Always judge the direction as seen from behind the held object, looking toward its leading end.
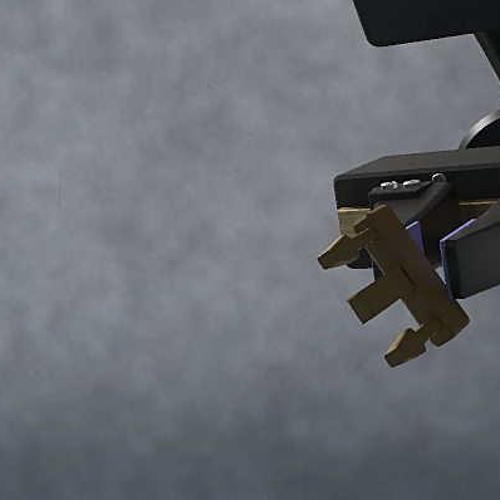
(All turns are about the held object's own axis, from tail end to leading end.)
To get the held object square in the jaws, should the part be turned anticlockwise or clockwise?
anticlockwise
